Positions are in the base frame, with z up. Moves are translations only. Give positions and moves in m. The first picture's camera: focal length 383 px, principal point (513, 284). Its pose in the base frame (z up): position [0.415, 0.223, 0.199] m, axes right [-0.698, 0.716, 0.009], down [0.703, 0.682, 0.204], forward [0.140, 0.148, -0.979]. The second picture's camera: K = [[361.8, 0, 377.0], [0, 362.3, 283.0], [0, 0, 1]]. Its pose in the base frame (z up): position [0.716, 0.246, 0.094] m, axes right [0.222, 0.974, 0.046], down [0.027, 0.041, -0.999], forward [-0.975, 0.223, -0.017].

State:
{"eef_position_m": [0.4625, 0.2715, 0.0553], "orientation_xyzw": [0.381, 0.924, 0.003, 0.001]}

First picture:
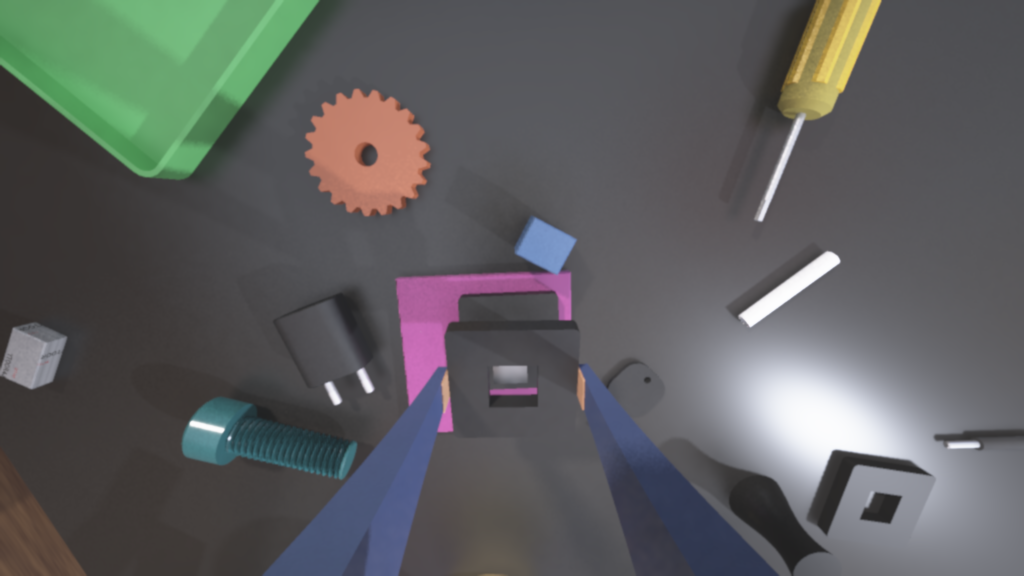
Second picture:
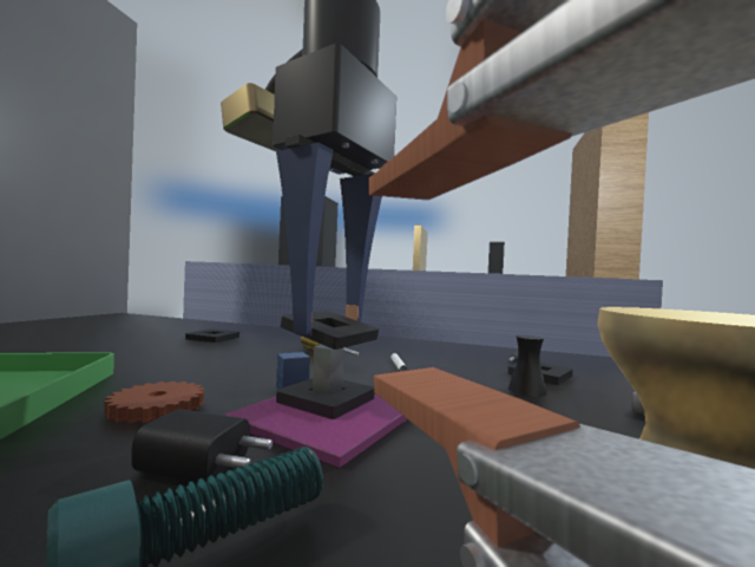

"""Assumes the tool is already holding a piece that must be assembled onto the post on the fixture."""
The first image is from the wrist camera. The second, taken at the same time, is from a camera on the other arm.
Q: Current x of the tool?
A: 0.4625
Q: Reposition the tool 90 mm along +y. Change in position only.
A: [0.0000, 0.0900, 0.0000]
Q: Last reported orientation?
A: [0.381, 0.924, 0.003, 0.001]
